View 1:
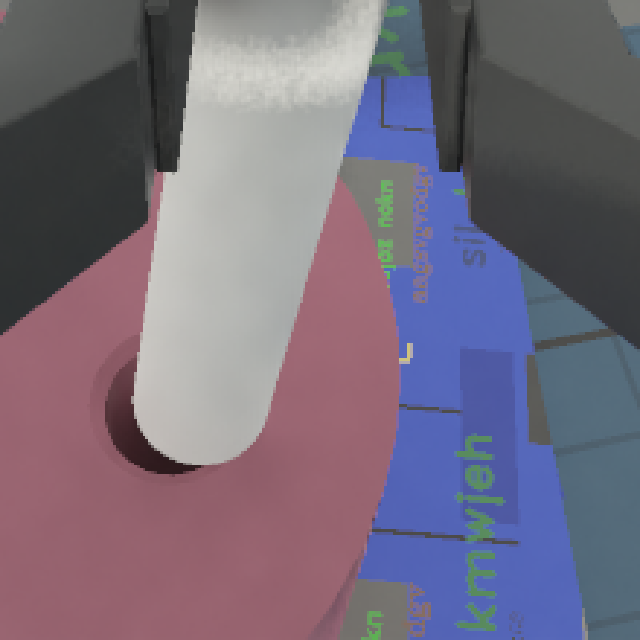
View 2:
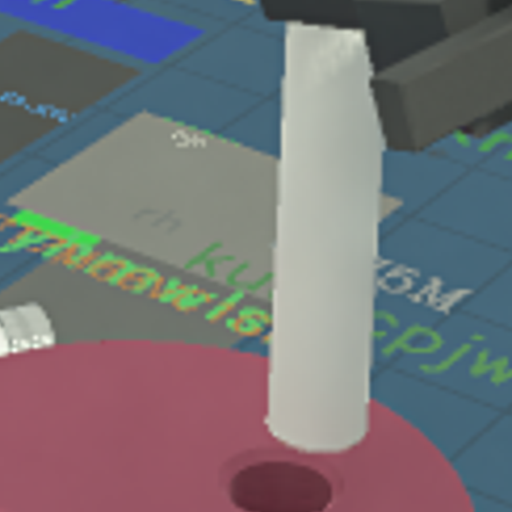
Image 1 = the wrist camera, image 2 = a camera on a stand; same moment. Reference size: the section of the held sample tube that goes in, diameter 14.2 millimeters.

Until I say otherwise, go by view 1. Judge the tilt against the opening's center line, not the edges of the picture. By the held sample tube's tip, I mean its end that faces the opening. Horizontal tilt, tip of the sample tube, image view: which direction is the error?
Left

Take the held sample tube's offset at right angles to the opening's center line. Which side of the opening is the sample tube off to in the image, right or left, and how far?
Right, 3 mm

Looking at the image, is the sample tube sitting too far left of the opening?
No

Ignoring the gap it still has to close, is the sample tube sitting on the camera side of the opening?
Yes

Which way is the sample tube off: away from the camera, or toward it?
toward

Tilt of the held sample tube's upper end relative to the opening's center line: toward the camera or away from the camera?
away

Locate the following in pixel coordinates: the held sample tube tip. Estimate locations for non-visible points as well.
(199, 403)

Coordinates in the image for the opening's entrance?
(172, 401)

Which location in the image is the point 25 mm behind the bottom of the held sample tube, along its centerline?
(226, 281)

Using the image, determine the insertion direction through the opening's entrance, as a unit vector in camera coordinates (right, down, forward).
[-0.07, 0.65, 0.75]

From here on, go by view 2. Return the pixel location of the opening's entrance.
(280, 481)

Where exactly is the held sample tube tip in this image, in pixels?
(316, 432)

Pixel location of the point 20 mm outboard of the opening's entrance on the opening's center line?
(283, 362)

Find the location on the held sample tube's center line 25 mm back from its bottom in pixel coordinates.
(325, 272)

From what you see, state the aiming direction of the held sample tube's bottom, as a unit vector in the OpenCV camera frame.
[-0.02, 0.96, 0.27]

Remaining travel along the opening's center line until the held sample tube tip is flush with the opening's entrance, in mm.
9 mm

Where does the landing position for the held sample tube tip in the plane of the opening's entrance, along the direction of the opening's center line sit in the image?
(315, 485)

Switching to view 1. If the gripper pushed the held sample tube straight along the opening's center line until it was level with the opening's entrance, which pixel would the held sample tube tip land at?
(198, 437)

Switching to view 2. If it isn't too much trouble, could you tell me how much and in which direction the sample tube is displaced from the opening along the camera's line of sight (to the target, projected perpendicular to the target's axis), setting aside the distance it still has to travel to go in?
1 mm toward the camera

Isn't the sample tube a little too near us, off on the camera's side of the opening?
Yes
